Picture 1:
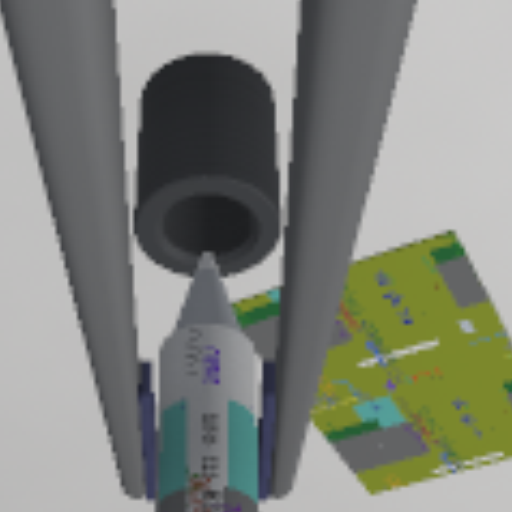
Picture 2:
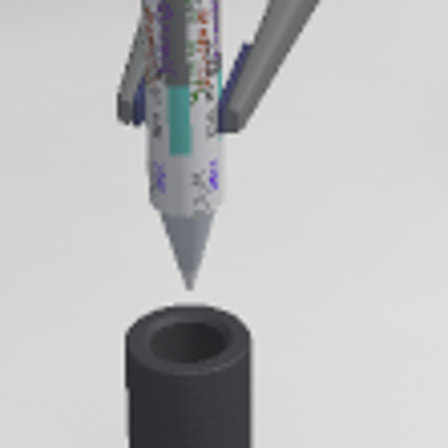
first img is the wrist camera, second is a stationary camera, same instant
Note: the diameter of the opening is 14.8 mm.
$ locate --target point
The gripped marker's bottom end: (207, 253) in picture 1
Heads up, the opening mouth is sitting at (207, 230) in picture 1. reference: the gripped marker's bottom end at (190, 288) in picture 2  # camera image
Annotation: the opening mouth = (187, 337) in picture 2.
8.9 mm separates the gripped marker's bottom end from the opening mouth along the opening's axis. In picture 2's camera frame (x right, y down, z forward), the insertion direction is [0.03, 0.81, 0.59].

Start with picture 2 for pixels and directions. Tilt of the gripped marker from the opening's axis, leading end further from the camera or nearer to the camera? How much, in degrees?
1 degree further
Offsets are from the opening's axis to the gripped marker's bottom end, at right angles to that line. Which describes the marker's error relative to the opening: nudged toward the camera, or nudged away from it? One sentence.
It's nudged away from the camera.
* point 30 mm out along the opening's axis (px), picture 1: (207, 369)
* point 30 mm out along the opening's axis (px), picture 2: (183, 203)
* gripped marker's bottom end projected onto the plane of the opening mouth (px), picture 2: (191, 327)
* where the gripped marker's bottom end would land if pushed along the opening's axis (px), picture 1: (207, 215)
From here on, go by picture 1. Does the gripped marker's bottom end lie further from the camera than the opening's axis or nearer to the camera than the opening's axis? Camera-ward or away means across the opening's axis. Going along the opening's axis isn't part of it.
nearer
